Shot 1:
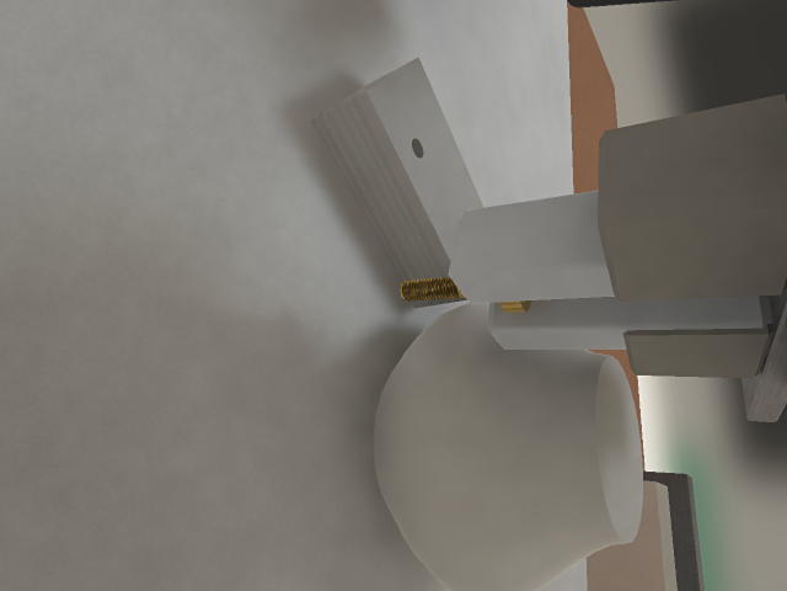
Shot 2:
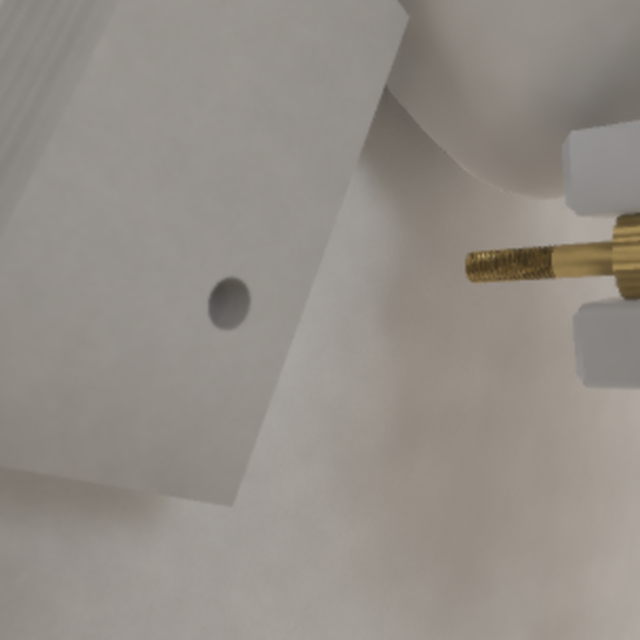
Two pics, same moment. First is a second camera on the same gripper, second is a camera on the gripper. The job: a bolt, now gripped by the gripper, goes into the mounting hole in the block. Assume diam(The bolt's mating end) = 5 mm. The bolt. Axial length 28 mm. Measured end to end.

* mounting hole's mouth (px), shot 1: [417, 148]
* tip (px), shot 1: [405, 291]
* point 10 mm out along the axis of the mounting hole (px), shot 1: [448, 135]
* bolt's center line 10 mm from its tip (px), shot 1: [444, 288]
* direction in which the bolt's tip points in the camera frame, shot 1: [-0.87, 0.05, 0.49]
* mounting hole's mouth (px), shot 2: [229, 303]
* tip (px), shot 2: [471, 267]
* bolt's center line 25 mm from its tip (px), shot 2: [632, 256]
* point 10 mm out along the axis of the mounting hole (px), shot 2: [302, 316]
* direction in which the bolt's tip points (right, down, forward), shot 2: [-0.87, 0.05, 0.49]
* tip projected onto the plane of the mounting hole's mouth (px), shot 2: [454, 265]
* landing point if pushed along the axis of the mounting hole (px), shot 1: [394, 293]

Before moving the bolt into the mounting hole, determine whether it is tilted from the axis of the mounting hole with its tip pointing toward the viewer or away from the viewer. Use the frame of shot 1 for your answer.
toward

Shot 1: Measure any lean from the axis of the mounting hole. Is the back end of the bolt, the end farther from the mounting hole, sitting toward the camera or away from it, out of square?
Away from it

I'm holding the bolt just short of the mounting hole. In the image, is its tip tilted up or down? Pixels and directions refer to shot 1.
Up

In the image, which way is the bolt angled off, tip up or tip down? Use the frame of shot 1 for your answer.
Tip up

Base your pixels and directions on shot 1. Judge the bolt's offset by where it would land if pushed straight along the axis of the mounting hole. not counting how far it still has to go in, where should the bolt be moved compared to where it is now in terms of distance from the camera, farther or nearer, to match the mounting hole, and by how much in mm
farther, 29.7 mm

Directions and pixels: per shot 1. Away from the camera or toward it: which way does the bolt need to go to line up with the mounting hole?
away

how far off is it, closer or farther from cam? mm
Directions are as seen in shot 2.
farther, 43.8 mm

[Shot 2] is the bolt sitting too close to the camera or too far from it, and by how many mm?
too far from the camera, 43.8 mm

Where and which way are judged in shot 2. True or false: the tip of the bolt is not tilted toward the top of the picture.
True

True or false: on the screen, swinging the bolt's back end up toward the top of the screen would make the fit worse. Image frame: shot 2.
True
